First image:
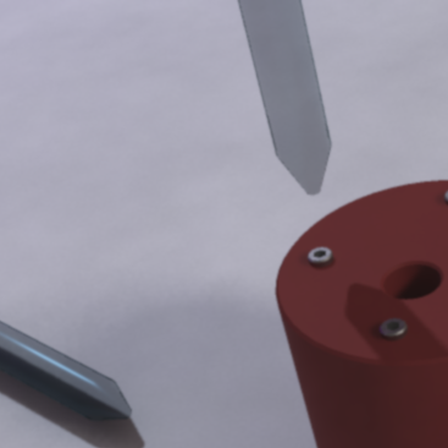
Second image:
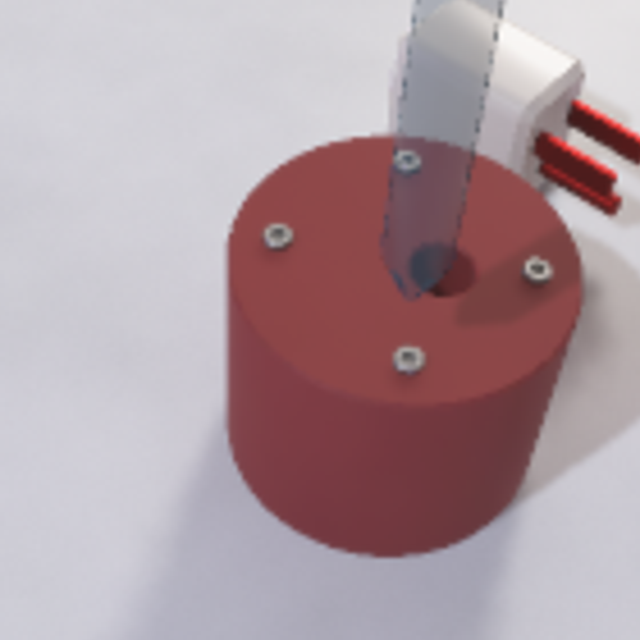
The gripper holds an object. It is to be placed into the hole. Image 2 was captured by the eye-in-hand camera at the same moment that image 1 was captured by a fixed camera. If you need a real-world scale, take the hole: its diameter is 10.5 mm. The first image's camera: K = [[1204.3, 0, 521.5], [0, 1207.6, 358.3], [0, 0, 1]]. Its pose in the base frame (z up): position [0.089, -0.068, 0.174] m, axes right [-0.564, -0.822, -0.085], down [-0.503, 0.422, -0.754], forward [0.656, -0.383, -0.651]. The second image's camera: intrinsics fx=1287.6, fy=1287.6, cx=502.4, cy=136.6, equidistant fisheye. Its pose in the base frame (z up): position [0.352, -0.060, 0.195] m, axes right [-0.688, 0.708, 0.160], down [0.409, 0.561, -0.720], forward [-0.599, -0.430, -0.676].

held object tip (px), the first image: (313, 191)
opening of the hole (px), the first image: (411, 279)
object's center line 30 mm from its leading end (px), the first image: (277, 33)
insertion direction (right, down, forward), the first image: [0.08, 0.75, 0.65]
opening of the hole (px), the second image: (442, 268)
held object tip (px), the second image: (410, 294)
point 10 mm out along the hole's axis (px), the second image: (450, 225)
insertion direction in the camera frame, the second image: [-0.16, 0.72, 0.68]
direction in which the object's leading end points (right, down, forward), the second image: [-0.15, 0.72, 0.68]
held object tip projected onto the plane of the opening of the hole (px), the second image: (400, 356)
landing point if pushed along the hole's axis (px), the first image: (328, 256)

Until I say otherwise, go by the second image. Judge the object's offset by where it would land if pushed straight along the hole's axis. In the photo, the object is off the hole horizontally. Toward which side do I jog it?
The right side

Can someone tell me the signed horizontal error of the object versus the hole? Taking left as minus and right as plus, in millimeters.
-3.8 mm

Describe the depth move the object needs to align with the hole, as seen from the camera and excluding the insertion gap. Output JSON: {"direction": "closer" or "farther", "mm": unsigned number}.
{"direction": "farther", "mm": 18.1}

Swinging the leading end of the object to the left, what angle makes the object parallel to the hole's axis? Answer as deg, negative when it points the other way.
0

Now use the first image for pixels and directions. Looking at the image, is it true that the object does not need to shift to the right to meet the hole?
No

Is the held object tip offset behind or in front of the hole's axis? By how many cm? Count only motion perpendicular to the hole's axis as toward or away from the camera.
behind, 1.22 cm
